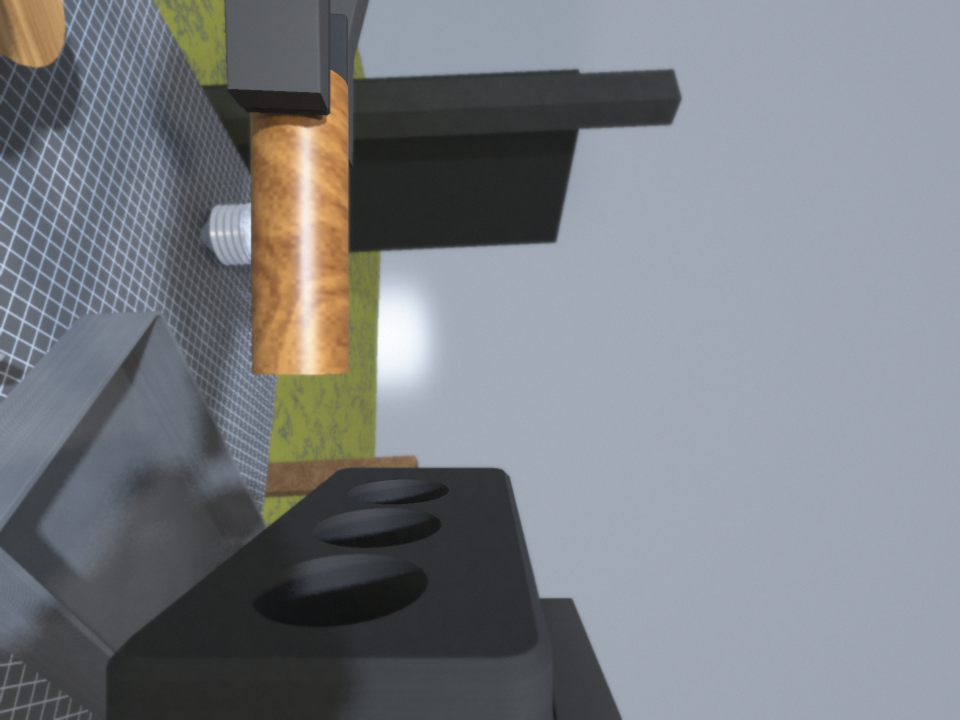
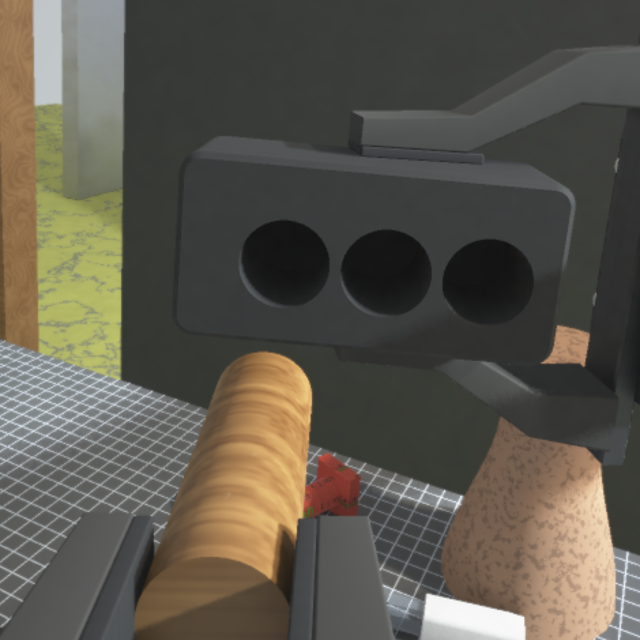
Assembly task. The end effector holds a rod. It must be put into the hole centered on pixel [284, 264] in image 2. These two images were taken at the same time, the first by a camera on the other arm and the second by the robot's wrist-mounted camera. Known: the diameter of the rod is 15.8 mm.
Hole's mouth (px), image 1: (399, 490)
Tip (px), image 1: (301, 373)
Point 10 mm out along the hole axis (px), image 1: (399, 432)
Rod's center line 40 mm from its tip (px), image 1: (300, 138)
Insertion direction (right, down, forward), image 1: [0.00, 1.00, 0.01]
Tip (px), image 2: (263, 397)
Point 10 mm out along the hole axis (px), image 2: (280, 281)
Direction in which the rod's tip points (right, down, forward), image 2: [0.02, -0.19, 0.98]
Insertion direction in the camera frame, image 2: [0.02, -0.19, 0.98]
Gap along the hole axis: 20.0 mm
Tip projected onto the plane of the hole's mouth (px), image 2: (274, 348)
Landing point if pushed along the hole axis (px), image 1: (301, 490)
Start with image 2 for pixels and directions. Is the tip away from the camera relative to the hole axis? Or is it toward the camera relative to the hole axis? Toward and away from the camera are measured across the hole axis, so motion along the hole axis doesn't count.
Away
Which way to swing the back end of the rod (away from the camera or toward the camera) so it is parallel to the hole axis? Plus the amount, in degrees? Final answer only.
0°
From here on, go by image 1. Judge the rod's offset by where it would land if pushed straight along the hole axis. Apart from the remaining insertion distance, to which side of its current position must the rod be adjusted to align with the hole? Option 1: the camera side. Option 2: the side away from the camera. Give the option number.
1
